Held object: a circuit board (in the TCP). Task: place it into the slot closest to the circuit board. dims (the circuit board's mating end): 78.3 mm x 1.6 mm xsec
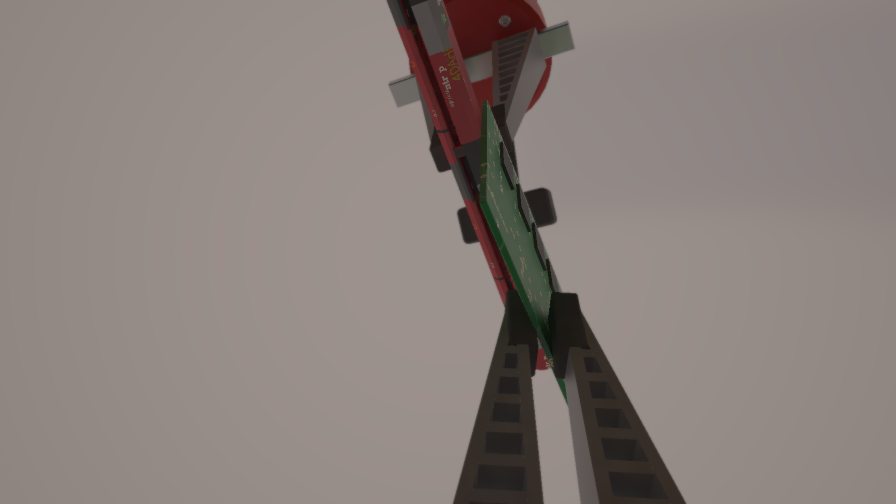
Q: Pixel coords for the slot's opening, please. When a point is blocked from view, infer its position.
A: (498, 256)
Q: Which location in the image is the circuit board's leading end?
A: (528, 211)
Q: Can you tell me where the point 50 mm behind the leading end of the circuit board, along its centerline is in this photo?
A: (538, 304)
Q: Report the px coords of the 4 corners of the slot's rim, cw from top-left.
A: (459, 161), (466, 159), (531, 337), (526, 338)
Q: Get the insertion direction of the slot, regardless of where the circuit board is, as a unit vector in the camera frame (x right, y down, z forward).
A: [0.07, -0.53, 0.84]
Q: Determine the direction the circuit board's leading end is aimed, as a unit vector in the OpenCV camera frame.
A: [0.05, -0.53, 0.85]
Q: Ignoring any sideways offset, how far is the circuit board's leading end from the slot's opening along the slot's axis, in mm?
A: 7.1 mm
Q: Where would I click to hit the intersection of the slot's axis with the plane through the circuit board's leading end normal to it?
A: (498, 267)
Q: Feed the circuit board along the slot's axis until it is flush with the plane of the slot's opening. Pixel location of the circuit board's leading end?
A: (527, 200)
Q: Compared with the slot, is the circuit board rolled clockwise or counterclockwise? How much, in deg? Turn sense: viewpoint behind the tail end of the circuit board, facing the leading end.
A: counterclockwise, 3 degrees
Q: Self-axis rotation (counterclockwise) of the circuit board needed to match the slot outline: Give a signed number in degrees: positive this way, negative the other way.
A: -3
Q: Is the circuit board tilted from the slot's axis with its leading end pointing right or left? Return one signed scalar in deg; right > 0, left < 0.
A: -1
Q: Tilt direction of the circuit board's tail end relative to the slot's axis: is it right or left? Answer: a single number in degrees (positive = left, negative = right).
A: -1
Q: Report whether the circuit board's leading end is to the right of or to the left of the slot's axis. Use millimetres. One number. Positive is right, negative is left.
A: 10.2
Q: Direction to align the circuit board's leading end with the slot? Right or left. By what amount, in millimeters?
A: left, 10.2 mm
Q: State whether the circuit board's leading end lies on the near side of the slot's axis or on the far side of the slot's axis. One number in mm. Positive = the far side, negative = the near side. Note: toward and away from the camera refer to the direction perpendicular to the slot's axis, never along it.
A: -21.4
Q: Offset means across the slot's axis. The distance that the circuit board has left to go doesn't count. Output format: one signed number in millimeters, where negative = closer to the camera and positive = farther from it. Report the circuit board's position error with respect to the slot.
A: -21.4
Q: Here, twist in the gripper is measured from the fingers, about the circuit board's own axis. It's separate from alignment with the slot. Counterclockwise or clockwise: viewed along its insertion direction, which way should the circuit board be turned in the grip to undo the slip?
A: It should be turned clockwise in the grip.
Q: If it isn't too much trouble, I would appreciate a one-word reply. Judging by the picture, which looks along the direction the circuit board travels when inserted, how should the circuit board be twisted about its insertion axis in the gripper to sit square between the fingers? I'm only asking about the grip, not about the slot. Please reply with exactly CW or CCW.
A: CW
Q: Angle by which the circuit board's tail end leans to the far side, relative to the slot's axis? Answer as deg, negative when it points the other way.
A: 0
